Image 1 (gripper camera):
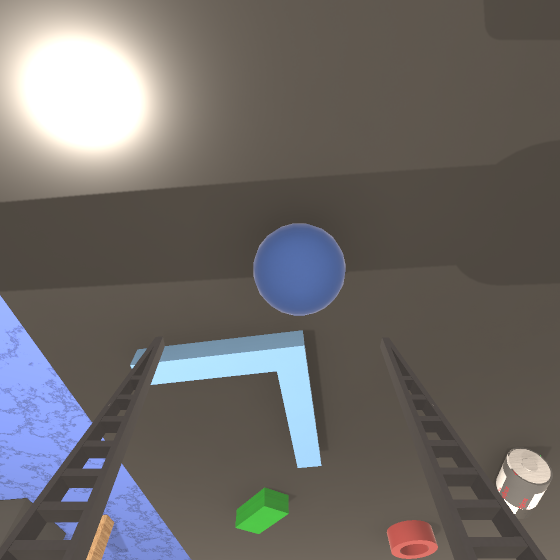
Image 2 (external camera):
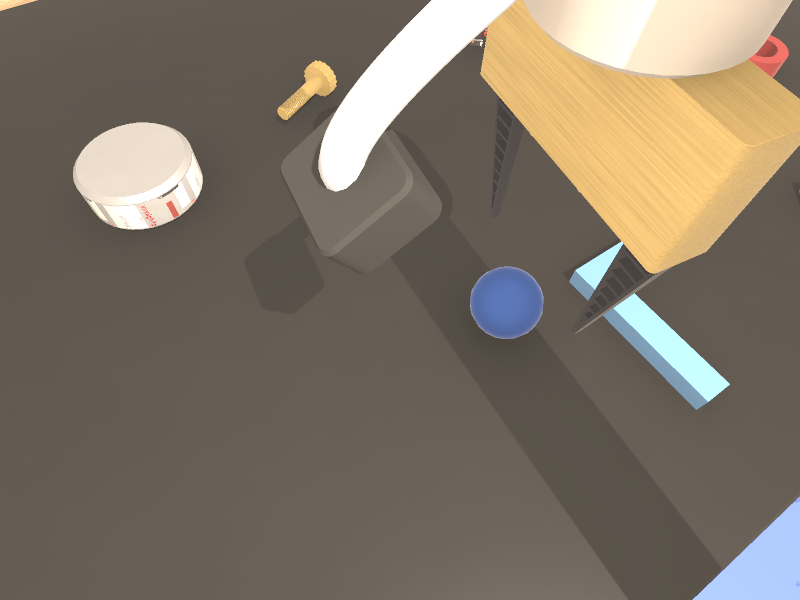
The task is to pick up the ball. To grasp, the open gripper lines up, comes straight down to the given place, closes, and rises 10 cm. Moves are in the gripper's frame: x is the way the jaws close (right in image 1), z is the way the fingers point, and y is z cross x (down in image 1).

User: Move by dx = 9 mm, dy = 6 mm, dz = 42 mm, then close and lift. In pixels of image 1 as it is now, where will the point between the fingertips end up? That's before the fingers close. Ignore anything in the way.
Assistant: [293, 289]

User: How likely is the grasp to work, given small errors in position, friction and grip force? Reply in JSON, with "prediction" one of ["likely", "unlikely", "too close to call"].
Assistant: {"prediction": "unlikely"}

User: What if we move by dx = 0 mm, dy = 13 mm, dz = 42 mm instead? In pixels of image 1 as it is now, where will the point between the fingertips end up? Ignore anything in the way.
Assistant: [273, 301]
